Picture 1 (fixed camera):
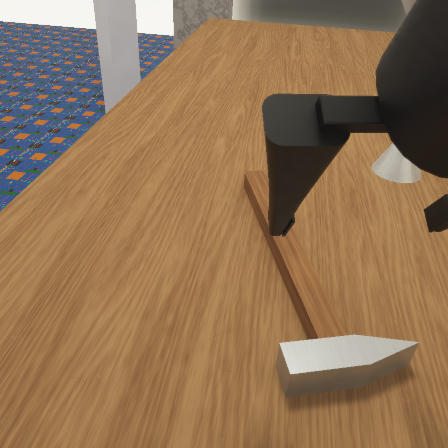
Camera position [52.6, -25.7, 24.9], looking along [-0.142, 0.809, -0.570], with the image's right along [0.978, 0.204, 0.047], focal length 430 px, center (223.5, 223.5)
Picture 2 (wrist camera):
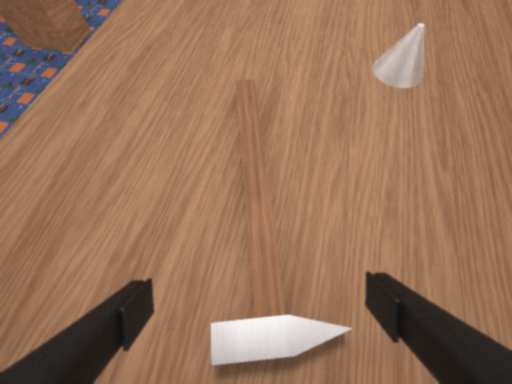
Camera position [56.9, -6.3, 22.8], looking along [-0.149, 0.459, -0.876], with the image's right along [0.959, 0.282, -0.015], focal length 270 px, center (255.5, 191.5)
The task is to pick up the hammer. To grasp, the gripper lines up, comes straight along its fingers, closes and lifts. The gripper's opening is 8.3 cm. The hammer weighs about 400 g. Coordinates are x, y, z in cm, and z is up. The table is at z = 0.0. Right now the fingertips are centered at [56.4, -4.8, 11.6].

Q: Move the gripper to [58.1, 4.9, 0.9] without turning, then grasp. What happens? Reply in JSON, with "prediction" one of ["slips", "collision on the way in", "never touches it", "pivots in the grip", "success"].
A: {"prediction": "collision on the way in"}

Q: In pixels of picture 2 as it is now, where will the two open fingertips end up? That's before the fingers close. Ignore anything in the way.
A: [262, 208] and [354, 205]

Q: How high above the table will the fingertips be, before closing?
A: 0.9 cm

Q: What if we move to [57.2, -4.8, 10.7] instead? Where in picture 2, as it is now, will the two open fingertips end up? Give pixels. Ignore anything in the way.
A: [179, 304] and [378, 298]

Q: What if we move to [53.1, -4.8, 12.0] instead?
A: [77, 269] and [284, 263]
